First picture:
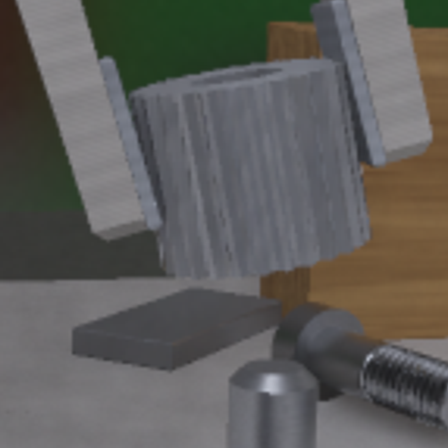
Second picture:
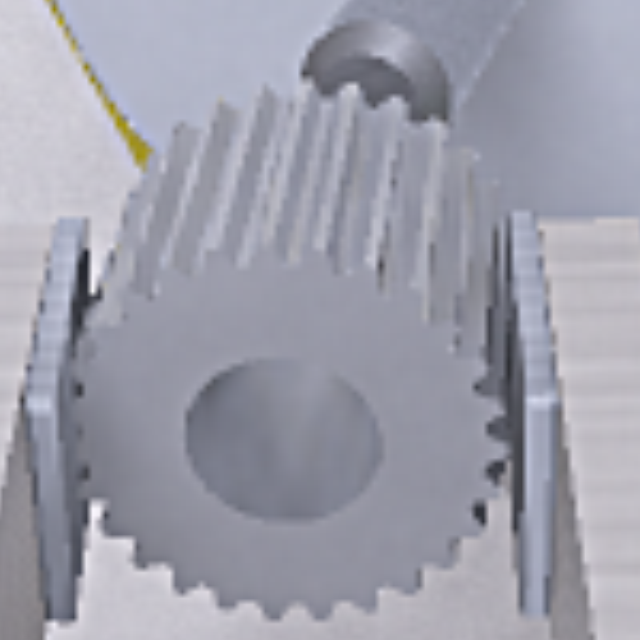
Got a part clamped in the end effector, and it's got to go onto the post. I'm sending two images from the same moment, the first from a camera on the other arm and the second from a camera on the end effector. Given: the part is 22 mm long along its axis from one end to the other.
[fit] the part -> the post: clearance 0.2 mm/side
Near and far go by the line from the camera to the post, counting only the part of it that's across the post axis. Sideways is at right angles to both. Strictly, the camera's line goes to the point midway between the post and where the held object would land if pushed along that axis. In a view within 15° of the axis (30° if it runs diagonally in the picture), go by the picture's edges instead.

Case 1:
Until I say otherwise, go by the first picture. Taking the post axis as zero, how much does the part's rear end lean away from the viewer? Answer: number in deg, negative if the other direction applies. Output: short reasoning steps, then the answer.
If it were straight, the part would be seen about 79° from end-on
It's seen about 78° from end-on
Its rear end leans 79 - 78 = 1° toward the viewer, so its leading end points away from the viewer
Answer: -1
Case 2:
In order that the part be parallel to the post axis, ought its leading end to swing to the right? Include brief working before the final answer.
Leading end at x=267, y=250
20 mm back along its center line: x=240, y=95
If it were straight, that would be at x=272, y=93
The difference has a component of 32.3 px to the left
At about 8.1 px/mm, that's 32.3 / 8.1 = 4.0 mm
Its rear end leans asin(4.0 / 20) = 12° that way, so its leading end points to the right
Answer: No
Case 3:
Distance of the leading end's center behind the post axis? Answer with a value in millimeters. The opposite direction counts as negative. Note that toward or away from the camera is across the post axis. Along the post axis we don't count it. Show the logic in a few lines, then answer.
The first picture: leading end at x=267, y=250, post at x=274, y=366
The second picture: leading end at x=319, y=261, post at x=368, y=104
Let g be the gap along the axis, d the offset away from the first picture's camera, and s the offset to the right in the first picture
s ≈ -1.4 mm
In the first picture it looks 14.8 mm out along the axis: 0.96 g + 0.26 d = 14.8
In the second picture it looks 10.6 mm out along the axis: 0.5 g + 0.8 d + 0.33 s = 10.6
Solving: g = 14.0 mm, d = 5.0 mm
Answer: 5.0
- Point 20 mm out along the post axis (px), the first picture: x=279, y=211
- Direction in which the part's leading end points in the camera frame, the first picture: [0.15, 0.95, 0.28]
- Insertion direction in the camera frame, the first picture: [-0.05, 0.97, 0.24]
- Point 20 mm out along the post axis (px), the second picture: x=280, y=232
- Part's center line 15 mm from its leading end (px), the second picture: x=295, y=377
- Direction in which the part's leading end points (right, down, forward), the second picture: [0.10, -0.31, 0.95]
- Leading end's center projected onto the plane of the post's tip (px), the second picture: x=376, y=170
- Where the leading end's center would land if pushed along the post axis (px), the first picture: x=263, y=355
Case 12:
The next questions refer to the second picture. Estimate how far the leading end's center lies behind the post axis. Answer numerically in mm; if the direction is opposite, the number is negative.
4.2
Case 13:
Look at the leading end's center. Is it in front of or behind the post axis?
Behind
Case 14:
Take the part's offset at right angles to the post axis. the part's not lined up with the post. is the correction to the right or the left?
to the left
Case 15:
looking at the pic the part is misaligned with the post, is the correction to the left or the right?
to the left
